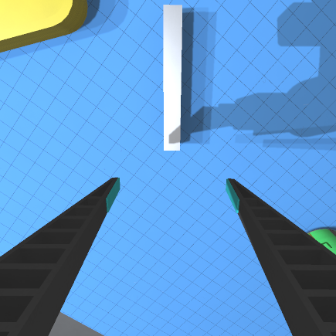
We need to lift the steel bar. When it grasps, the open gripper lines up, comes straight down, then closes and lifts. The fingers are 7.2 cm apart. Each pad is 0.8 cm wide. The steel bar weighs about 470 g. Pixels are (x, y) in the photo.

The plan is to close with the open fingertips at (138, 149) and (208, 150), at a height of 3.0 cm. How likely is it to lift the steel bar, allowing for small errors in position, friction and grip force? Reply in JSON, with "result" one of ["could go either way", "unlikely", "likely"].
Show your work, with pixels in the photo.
Way in: clear.
Between the pads: nothing. They close 0.3 cm short of it.
Answer: {"result": "unlikely"}
